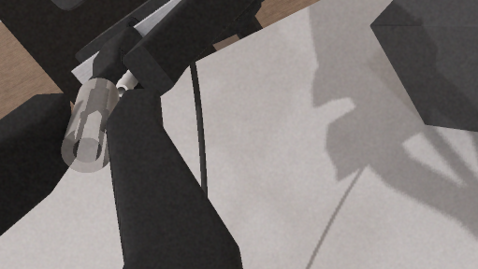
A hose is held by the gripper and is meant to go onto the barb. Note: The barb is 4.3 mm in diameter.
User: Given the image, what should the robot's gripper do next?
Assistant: Swing the hose's rear end 10° left, pivoting on its leading end. Shift the hose 1.4 mm left and 6.1 mm down in the image. Then push it straight on.
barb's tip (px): [121, 90]
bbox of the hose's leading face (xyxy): [78, 77, 119, 114]
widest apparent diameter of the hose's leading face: 41 px
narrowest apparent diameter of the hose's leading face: 37 px
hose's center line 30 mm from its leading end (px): [89, 141]
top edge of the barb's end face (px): [120, 84]
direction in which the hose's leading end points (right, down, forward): [-0.29, -0.25, 0.92]
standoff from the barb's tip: 26.4 mm
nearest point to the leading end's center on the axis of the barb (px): [95, 122]
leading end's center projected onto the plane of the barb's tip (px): [124, 67]
